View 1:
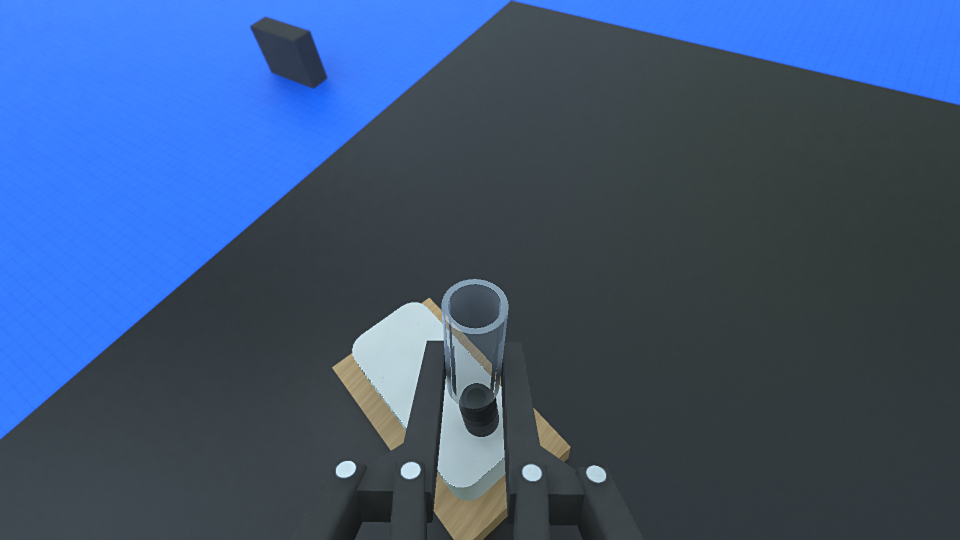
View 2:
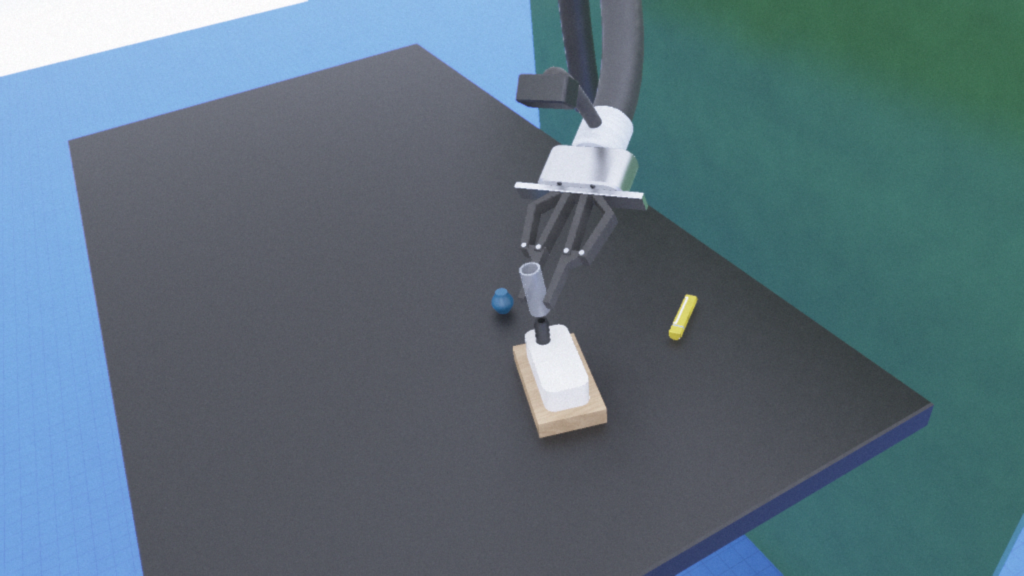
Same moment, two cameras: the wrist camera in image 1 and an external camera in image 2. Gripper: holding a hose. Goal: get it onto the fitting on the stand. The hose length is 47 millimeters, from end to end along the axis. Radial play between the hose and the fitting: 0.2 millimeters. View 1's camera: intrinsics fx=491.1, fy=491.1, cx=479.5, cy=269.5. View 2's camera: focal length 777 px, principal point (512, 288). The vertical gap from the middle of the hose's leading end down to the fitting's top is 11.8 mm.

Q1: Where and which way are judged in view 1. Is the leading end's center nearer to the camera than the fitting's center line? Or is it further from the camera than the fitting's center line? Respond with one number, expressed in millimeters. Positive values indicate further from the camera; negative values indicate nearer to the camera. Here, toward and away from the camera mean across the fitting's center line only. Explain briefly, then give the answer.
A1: View 1: leading end at (473, 384), fitting at (476, 397)
View 2: leading end at (540, 310), fitting at (541, 320)
Let g be the gap along the axis, d the offset away from view 1's camera, and s the offset to the right in view 1
s ≈ 0.0 mm
In view 1 it looks 4.6 mm out along the axis: 0.38 g + 0.93 d = 4.6
In view 2 it looks 8.9 mm out along the axis: 0.77 g - 0.62 d + 0.18 s = 8.9
Solving: g = 11.7 mm, d = 0.2 mm
So: 0.2
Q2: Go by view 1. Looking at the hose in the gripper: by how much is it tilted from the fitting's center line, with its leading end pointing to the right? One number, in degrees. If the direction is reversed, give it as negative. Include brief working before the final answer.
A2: Leading end at (473, 384)
30 mm back along its center line: (474, 338)
If it were straight, that would be at (463, 343)
The difference has a component of 11.6 px to the right
At about 3.36 px/mm, that's 11.6 / 3.36 = 3.5 mm
Its rear end leans asin(3.5 / 30) = 7° that way, so its leading end points to the left
So: -7
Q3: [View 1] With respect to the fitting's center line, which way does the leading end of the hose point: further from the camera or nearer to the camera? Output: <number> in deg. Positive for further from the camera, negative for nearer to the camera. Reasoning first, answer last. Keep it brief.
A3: Leading end at (473, 384)
30 mm back along its center line: (474, 338)
If it were straight, that would be at (463, 343)
The difference has a component of 3.0 px further from the camera
At about 2.98 px/mm, that's 3.0 / 2.98 = 1.0 mm
Its rear end leans asin(1.0 / 30) = 2° that way, so its leading end points nearer to the camera
So: -2
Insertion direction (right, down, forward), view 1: [0.08, 0.59, 0.81]
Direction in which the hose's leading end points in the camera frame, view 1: [-0.02, 0.63, 0.77]
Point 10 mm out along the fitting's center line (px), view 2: (540, 311)
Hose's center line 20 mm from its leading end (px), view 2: (535, 293)
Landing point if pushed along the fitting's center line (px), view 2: (541, 320)
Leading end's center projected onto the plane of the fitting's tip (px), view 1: (476, 396)
